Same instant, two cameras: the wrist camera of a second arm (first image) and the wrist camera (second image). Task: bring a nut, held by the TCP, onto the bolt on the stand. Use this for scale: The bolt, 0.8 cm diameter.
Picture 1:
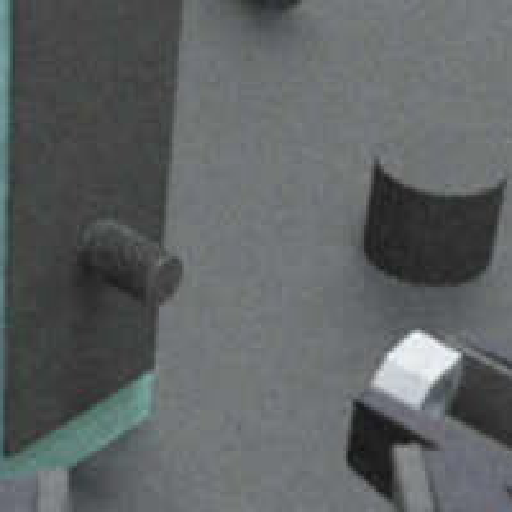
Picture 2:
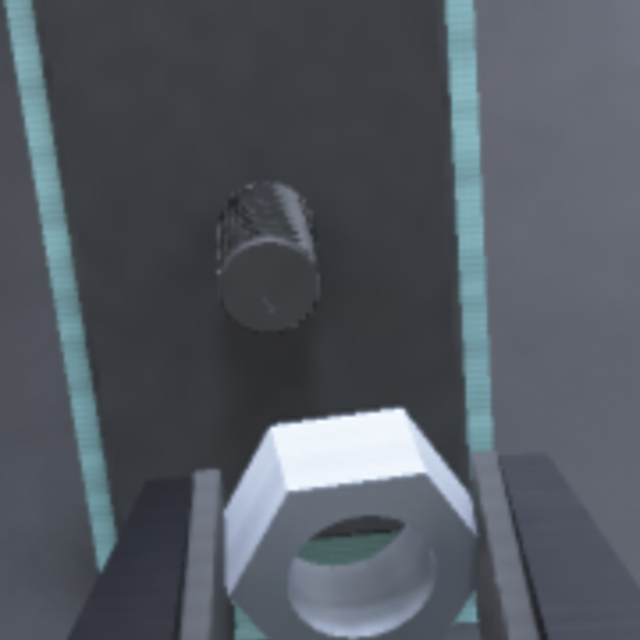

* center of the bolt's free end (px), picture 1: (165, 282)
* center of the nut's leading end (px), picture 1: (388, 382)
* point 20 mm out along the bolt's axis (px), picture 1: (280, 346)
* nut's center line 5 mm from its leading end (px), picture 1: (422, 400)
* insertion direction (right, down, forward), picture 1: [-0.73, -0.47, 0.50]
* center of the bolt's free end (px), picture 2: (269, 287)
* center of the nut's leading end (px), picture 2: (341, 508)
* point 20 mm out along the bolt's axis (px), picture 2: (275, 407)
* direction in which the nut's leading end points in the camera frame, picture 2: [-0.11, -0.56, 0.82]
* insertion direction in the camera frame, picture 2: [0.01, -0.49, 0.87]
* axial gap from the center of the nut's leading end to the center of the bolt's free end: 34.9 mm
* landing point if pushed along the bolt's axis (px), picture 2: (315, 277)
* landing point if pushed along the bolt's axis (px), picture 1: (182, 269)
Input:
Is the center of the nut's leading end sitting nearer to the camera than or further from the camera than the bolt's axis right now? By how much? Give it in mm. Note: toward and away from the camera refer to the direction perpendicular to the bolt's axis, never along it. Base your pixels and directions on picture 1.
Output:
further, 2.4 mm
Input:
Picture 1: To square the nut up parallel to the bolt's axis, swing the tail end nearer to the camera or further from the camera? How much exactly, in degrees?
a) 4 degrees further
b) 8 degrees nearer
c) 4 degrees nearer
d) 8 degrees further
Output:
b
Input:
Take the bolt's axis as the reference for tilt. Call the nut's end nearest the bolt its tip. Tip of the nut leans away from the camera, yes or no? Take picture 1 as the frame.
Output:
No
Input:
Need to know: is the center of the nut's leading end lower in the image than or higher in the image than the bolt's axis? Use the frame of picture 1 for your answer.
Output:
higher
